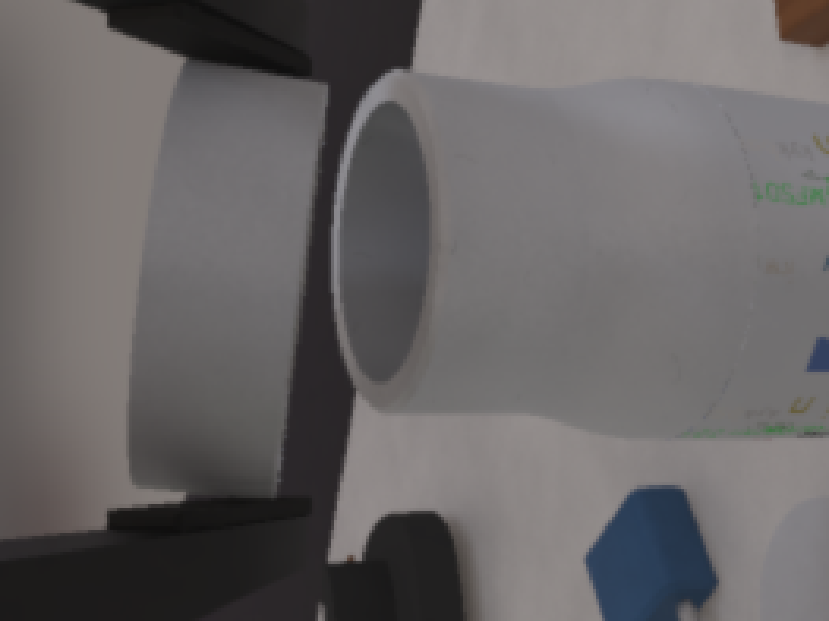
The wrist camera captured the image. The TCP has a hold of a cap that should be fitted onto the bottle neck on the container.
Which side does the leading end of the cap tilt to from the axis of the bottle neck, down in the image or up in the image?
Down

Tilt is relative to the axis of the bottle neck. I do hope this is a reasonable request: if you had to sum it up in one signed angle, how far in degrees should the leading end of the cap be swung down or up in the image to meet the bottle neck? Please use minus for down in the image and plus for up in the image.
+5°

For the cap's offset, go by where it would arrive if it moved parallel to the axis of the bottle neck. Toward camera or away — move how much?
11.4 mm away from the camera.

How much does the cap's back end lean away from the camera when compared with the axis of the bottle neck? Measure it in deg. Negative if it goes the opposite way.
16
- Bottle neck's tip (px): (380, 243)
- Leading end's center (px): (302, 293)
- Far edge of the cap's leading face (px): (303, 295)
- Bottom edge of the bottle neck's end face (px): (374, 406)
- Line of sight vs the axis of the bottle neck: 72°
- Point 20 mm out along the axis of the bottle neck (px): (206, 231)
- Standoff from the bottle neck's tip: 12.2 mm
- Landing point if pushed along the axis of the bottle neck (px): (410, 298)
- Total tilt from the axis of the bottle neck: 17°
